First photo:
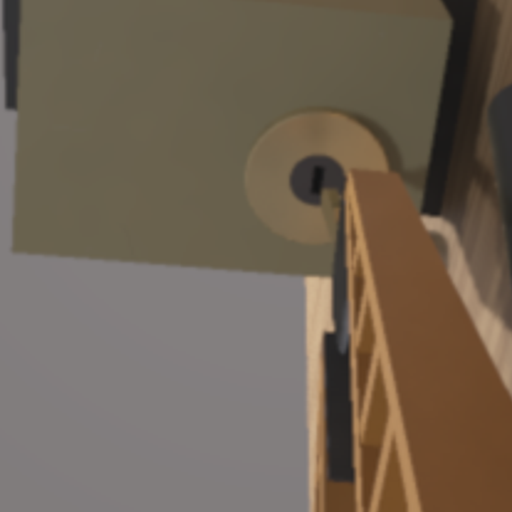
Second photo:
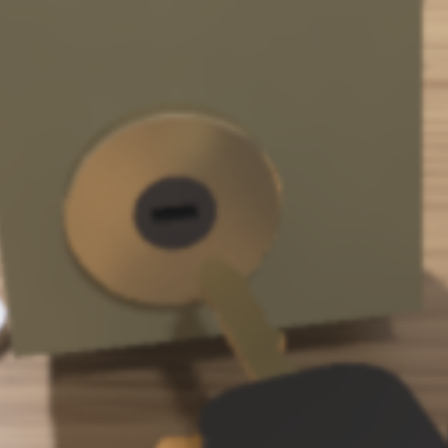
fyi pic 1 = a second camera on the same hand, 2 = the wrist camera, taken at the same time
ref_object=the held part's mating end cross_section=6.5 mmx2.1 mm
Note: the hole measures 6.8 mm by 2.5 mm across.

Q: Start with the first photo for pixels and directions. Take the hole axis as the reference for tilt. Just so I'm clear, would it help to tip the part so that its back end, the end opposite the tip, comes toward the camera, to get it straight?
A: No

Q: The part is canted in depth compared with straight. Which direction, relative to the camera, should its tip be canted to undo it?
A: Toward the camera

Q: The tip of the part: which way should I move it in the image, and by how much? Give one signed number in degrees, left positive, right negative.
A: -4°

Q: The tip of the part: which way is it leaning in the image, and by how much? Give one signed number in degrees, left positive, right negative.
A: 4°

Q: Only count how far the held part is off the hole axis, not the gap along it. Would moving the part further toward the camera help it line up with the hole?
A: No

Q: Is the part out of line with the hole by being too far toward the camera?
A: Yes

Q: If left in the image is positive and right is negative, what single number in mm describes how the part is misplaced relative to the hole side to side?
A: -1.7 mm
